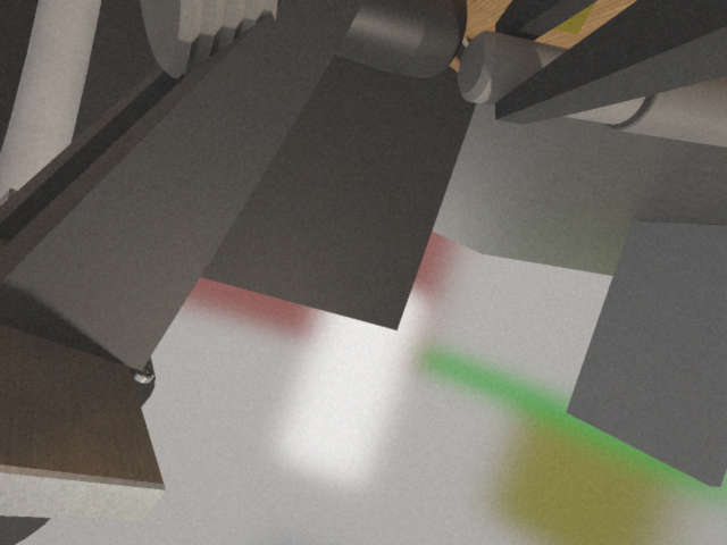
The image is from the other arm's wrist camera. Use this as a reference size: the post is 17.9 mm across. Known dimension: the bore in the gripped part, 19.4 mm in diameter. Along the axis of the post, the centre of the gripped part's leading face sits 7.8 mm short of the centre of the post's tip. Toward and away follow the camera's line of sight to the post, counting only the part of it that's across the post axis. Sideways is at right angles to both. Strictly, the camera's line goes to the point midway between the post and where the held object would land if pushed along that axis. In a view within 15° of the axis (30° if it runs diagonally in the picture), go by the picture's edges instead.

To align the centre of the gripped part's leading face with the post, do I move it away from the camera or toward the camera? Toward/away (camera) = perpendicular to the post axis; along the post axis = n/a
toward

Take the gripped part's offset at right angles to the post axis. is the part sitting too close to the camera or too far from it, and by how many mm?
too far from the camera, 13.6 mm

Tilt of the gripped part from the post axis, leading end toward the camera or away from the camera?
away

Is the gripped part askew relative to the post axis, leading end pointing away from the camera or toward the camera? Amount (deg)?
away, 21 degrees

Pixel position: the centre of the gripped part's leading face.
[433, 29]

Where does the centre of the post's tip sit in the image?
[470, 66]

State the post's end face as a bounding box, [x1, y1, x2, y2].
[457, 37, 484, 92]

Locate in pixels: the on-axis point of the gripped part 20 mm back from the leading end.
[379, 15]

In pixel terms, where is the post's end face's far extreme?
[459, 63]

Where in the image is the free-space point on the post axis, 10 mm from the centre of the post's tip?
[438, 59]

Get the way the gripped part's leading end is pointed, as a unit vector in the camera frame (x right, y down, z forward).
[0.80, -0.17, 0.58]

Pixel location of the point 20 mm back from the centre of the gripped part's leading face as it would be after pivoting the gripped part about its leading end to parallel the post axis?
[367, 15]

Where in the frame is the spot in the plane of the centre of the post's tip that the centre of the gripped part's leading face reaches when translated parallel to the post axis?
[456, 34]
